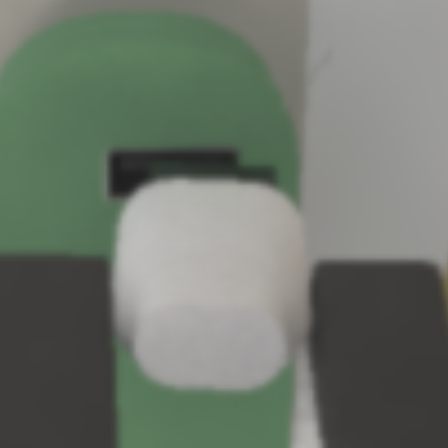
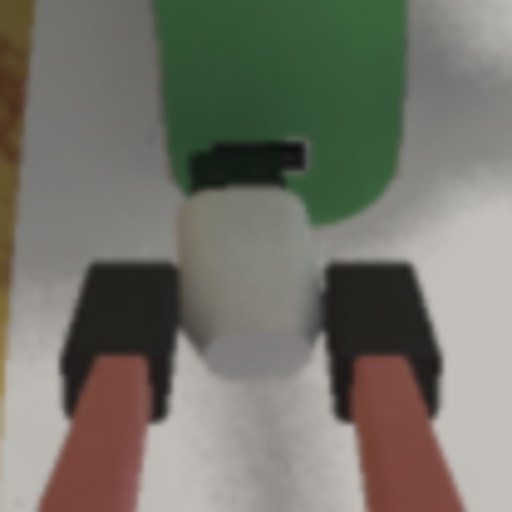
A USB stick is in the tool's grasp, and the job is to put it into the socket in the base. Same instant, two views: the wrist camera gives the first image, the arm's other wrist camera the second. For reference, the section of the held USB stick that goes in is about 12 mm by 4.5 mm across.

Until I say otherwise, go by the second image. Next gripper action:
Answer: Tilt the USB stick's tail end 5° to the left and 3° away from the viewer, pivoting on its tip. Shift the USB stick 3.6 mm to the right. Then guide it straight in.

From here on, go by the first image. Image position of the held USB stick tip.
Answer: x=211, y=185

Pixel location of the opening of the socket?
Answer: x=172, y=173

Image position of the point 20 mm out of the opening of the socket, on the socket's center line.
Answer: x=187, y=243

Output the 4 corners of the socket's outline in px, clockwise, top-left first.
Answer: x=108, y=150, x=237, y=149, x=236, y=197, x=107, y=198

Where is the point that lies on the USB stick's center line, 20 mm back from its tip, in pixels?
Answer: x=210, y=265

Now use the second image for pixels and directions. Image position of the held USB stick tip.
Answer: x=233, y=163

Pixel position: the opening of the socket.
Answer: x=260, y=156

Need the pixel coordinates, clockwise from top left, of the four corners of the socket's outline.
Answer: x=213, y=143, x=307, y=141, x=307, y=169, x=215, y=171

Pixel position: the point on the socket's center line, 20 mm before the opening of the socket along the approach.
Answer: x=261, y=256

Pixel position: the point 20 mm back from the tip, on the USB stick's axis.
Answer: x=245, y=258

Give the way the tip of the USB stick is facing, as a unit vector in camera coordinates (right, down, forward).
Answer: [-0.08, -0.65, 0.75]

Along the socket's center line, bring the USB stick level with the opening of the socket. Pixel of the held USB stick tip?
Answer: x=233, y=154

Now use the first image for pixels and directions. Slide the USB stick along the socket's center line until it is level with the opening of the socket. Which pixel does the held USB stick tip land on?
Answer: x=209, y=178
